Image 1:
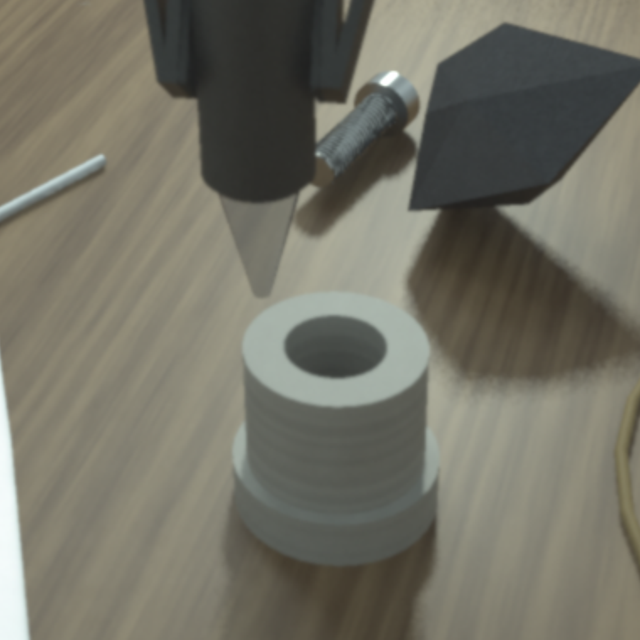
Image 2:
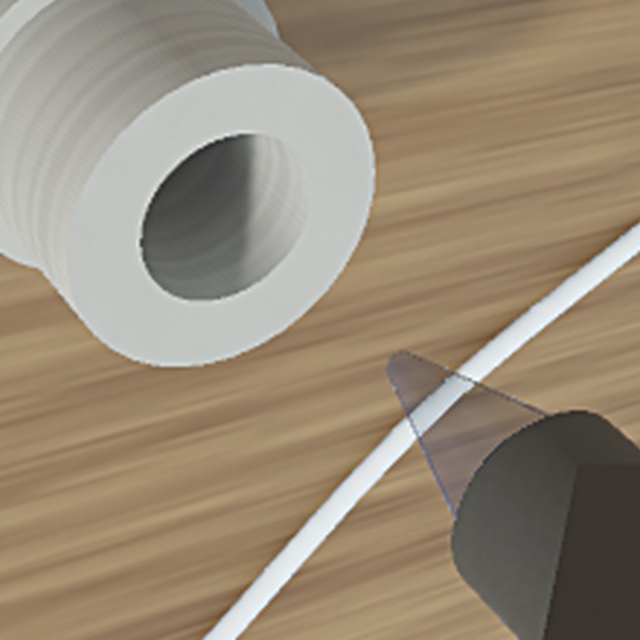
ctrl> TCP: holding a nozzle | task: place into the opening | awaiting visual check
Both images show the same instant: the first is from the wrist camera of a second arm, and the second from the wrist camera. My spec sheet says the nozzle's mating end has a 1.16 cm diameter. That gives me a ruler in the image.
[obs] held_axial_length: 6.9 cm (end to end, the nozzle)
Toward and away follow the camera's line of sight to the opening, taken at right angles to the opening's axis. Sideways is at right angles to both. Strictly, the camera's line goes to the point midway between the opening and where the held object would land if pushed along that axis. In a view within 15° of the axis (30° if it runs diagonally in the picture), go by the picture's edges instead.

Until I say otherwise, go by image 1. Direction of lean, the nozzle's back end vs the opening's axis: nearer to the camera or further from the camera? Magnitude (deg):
0°

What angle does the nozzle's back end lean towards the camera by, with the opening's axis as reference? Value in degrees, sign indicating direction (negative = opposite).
0

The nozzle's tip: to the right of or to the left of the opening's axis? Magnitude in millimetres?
left, 9.8 mm

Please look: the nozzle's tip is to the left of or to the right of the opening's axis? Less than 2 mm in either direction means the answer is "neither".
left

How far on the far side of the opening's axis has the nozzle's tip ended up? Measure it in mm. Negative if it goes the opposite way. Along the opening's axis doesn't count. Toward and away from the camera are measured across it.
-5.7
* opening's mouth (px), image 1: (335, 346)
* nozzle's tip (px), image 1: (261, 293)
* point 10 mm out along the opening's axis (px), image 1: (335, 287)
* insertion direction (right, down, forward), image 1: [0.06, 0.87, 0.48]
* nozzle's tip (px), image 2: (399, 363)
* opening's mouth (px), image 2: (227, 218)
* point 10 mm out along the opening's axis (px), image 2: (289, 280)
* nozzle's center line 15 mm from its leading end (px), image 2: (507, 470)
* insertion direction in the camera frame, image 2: [-0.61, -0.36, 0.71]
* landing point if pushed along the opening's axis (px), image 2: (315, 281)
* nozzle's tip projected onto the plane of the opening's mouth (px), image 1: (264, 371)
